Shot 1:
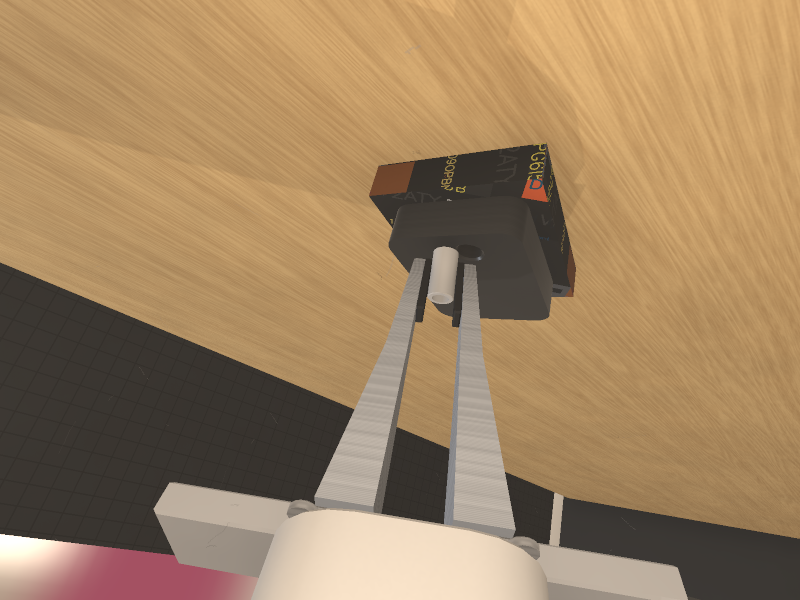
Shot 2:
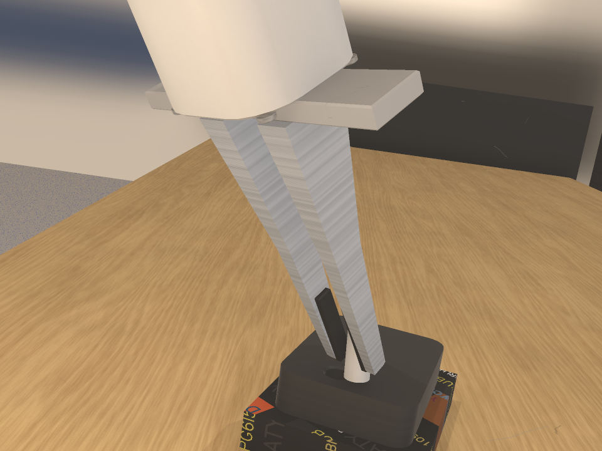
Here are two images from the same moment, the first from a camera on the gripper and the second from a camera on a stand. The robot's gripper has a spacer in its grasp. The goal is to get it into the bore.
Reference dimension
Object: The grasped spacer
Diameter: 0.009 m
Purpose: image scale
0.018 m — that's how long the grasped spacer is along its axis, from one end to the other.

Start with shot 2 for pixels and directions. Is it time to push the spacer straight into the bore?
No. Tilt the spacer's back end 4 degrees right and 3 degrees closer to the camera, pivoting on its leading end. Move the spacer 6.7 mm left and 4.4 mm farther from the camera. Then push it straight in.
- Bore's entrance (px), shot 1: [469, 253]
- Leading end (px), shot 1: [446, 253]
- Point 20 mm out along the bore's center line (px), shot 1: [458, 303]
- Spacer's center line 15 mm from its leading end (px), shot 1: [441, 290]
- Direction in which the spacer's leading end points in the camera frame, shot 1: [0.15, -0.90, 0.41]
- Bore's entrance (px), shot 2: [338, 372]
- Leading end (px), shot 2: [356, 377]
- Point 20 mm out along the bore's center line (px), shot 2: [346, 320]
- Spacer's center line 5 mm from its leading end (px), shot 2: [357, 363]
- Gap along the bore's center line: 1.7 mm
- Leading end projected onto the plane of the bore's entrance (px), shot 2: [355, 381]
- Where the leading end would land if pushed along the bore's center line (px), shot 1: [446, 249]
